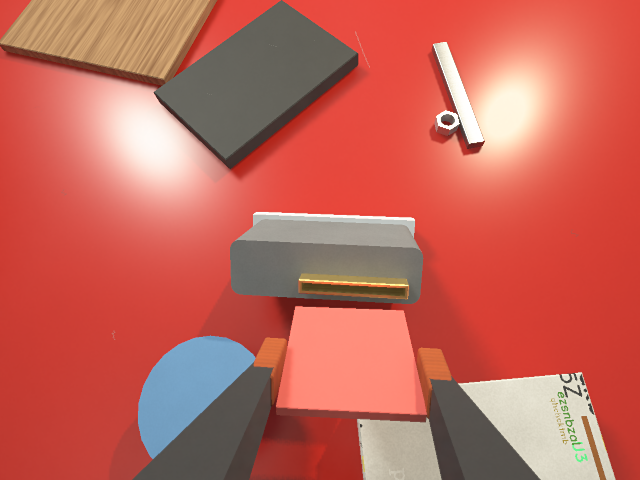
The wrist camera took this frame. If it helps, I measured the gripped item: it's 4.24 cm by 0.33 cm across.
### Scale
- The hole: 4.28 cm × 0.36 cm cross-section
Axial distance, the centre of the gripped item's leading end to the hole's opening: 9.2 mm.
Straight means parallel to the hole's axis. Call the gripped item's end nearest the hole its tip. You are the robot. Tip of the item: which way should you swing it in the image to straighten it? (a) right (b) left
a
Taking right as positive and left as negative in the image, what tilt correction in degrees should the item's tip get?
3°
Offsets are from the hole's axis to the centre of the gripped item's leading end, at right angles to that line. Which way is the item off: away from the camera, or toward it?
away
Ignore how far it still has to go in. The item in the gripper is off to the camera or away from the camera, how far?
Away from the camera, 6.0 mm.
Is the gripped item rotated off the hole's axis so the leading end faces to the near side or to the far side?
Near side
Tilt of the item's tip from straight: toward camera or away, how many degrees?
Toward, 11°
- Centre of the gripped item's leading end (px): (349, 311)
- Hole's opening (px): (352, 289)
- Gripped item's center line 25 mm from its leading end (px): (349, 353)
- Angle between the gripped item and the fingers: 11°
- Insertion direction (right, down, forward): [0.10, -0.23, 0.97]
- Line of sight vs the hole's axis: 20°
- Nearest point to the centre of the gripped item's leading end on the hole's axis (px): (352, 297)
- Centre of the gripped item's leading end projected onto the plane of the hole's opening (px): (349, 302)
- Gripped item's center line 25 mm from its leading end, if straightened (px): (347, 341)
